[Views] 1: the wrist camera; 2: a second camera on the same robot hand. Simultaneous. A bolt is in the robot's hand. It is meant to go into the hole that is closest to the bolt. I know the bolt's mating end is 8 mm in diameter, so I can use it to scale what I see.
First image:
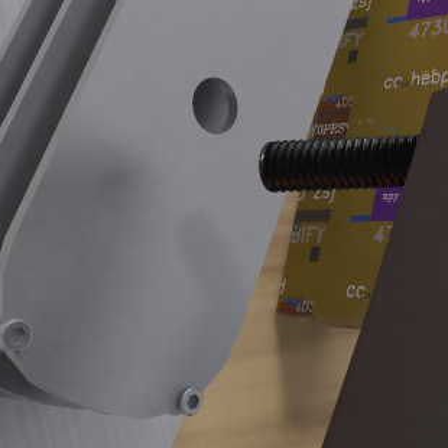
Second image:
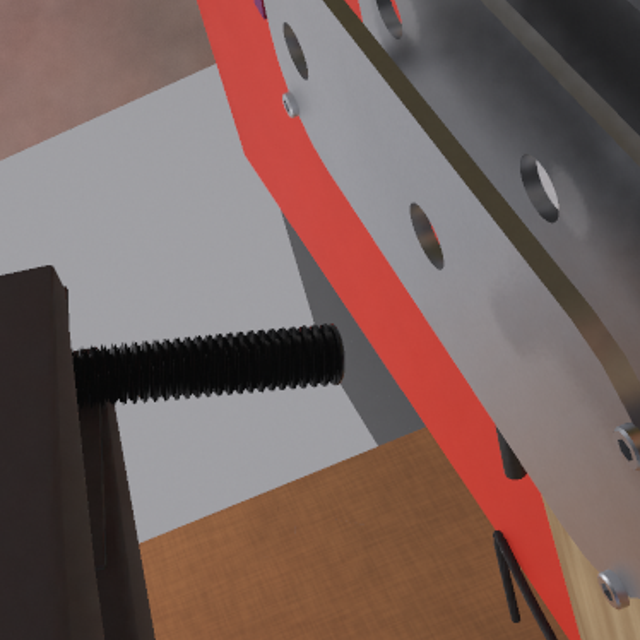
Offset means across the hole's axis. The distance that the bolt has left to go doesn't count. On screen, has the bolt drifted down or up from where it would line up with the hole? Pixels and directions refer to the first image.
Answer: Down
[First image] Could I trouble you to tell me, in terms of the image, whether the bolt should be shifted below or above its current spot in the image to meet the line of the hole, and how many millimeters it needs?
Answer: Above, 10.4 mm
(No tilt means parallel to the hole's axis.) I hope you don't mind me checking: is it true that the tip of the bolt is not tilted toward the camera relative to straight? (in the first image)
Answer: No
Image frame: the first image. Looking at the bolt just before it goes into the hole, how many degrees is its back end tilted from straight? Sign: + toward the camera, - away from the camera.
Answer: -19°
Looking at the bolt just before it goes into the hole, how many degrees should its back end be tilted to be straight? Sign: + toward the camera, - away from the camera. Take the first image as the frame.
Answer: +19°
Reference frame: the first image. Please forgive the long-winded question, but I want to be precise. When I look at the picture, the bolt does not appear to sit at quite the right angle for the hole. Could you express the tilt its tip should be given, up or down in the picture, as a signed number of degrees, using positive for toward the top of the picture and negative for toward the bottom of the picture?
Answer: -2°
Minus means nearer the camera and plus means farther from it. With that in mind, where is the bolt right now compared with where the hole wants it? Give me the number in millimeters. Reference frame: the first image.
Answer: -6.0 mm
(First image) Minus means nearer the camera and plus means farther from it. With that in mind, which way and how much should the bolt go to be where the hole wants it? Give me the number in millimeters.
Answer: +6.0 mm
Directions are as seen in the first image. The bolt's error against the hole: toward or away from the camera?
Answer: Toward
